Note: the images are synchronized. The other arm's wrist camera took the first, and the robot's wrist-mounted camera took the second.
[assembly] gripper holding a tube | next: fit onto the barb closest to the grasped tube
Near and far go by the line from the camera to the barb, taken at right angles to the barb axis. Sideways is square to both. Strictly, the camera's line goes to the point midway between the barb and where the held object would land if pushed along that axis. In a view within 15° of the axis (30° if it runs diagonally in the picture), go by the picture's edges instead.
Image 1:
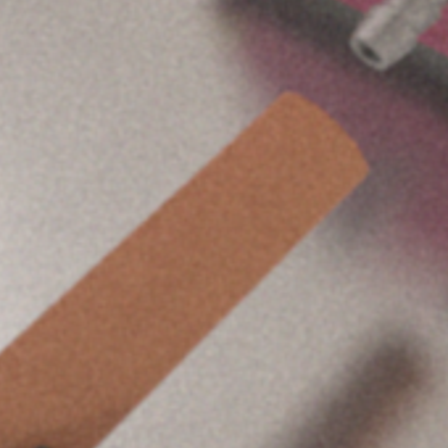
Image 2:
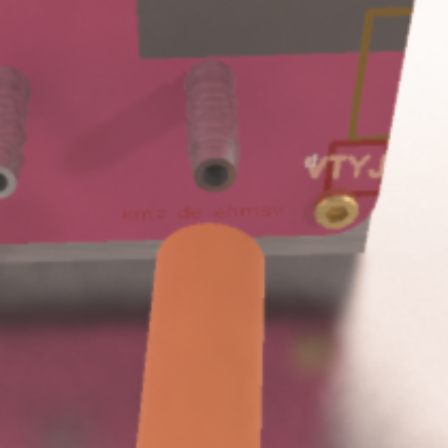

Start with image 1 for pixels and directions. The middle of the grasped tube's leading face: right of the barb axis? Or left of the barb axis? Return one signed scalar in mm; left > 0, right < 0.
-2.2
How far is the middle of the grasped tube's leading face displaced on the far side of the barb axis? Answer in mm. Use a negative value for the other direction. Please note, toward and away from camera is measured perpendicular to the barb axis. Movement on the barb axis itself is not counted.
5.0
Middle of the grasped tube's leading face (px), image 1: [326, 133]
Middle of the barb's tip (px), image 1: [368, 53]
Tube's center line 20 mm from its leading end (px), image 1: [163, 289]
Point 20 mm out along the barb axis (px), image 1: [224, 210]
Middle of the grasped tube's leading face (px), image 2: [210, 262]
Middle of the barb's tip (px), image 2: [215, 175]
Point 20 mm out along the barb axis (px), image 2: [223, 317]
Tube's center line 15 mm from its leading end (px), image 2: [203, 371]
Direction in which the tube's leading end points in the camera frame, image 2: [0.07, -0.82, 0.56]
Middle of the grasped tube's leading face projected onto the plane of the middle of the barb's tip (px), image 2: [208, 213]
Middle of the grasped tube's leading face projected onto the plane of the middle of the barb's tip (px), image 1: [373, 80]
